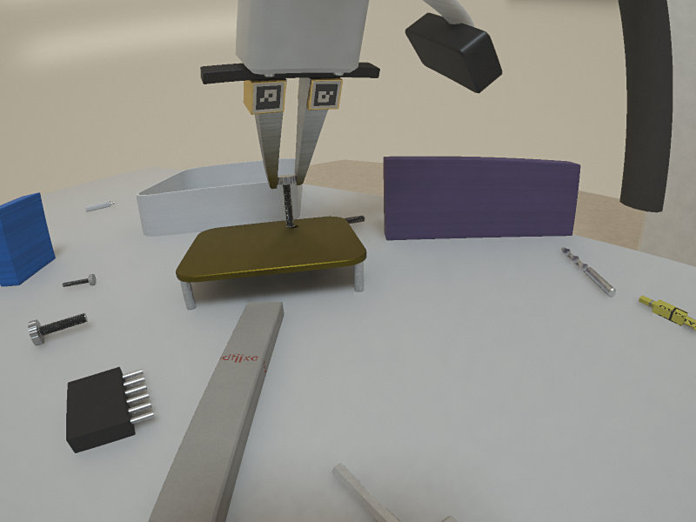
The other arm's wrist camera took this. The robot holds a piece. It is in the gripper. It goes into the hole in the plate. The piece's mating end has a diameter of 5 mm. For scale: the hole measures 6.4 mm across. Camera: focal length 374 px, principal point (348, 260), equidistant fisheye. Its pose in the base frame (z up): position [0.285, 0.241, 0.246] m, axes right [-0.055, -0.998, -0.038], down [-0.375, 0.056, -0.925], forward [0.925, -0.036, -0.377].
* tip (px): (290, 226)
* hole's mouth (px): (293, 226)
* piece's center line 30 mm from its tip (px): (285, 177)
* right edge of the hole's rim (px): (298, 226)
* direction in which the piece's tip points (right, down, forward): [0.05, 0.93, 0.36]
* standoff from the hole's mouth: 0.2 mm
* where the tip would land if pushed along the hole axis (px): (290, 226)
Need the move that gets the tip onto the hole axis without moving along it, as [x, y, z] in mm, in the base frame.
[0.2, -1.8, 0.0]
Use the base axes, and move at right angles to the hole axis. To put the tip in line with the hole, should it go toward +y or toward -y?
-y
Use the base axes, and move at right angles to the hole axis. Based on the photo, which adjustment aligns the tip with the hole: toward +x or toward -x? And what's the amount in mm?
+x, 0.2 mm
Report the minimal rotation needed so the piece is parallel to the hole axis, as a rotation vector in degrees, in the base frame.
[1, -1, 0]
